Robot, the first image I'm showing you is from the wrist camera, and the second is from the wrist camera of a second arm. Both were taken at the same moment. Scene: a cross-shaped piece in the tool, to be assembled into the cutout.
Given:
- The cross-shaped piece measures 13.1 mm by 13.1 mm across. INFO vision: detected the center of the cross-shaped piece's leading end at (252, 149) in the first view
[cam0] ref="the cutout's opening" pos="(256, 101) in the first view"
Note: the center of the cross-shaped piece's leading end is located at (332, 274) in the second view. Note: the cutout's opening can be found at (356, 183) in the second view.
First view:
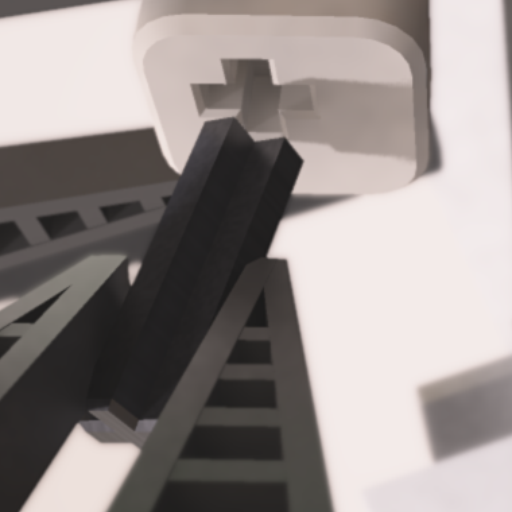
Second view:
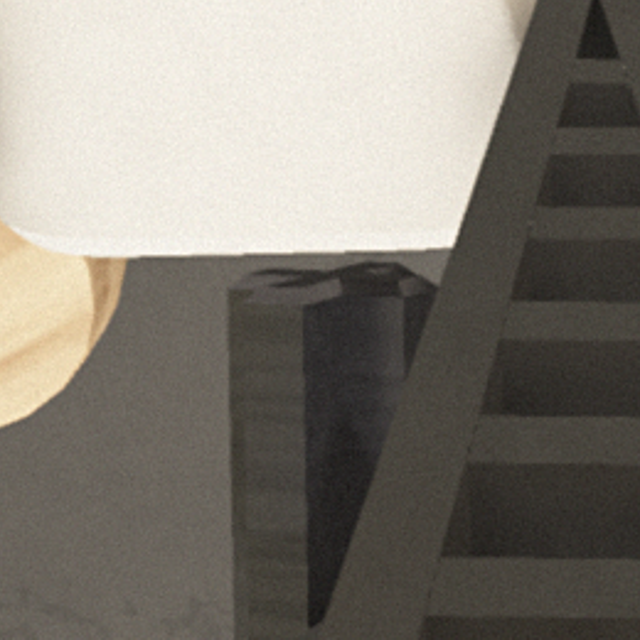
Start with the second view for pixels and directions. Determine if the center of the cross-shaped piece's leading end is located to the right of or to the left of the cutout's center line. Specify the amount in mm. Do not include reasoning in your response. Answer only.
left, 2 mm
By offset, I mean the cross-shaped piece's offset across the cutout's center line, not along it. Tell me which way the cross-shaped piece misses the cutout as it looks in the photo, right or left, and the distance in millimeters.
Left, 2 millimeters
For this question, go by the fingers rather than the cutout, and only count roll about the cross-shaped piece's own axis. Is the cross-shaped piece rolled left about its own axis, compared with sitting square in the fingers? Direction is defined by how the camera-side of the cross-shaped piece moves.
yes
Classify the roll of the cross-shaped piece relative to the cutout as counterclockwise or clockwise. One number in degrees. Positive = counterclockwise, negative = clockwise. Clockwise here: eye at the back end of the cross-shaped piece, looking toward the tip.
26
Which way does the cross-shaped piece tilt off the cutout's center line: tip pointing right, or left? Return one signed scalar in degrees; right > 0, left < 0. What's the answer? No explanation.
2
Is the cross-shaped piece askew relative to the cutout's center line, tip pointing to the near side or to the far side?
far side
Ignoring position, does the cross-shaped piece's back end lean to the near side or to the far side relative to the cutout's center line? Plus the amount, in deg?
near side, 12°
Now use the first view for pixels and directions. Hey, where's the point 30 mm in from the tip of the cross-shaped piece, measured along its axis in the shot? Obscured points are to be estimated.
(164, 363)
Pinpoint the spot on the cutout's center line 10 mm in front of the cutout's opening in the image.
(246, 166)
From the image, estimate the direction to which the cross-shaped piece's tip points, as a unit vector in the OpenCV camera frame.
[0.22, -0.83, 0.52]
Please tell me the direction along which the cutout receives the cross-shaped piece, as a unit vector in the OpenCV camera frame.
[0.01, -0.85, 0.53]
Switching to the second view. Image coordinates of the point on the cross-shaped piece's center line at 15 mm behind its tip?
(337, 508)
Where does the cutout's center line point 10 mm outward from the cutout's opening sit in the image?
(364, 332)
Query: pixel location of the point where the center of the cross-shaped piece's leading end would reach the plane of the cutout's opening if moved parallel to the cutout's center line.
(328, 184)
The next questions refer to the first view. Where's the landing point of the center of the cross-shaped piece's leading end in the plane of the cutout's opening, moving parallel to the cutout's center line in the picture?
(258, 111)
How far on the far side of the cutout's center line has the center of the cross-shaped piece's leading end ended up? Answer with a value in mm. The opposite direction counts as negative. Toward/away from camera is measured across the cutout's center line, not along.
2
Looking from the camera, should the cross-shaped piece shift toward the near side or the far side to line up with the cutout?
Near side
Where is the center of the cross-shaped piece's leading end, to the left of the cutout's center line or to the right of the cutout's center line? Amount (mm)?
0 mm
